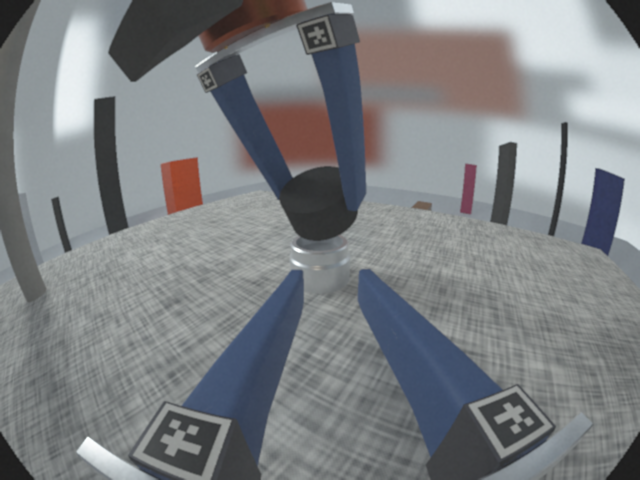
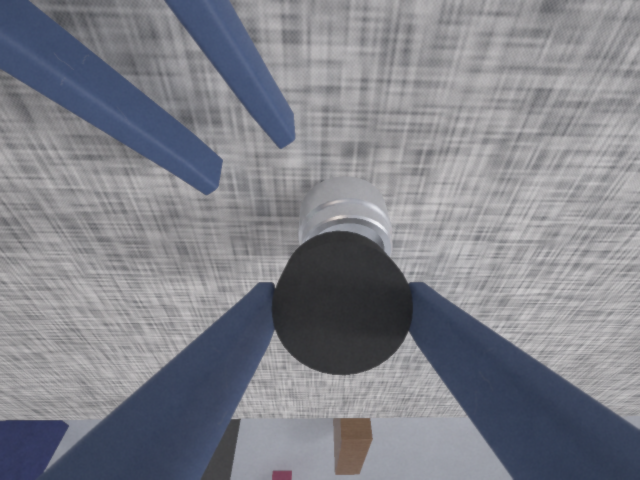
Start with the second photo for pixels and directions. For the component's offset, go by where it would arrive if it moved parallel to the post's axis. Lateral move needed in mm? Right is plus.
5.6 mm
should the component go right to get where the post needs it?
yes
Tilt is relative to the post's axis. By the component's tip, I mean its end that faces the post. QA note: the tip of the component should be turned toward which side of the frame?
Right
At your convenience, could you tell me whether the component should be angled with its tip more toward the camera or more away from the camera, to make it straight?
Toward
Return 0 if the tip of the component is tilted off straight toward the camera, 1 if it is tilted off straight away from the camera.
1
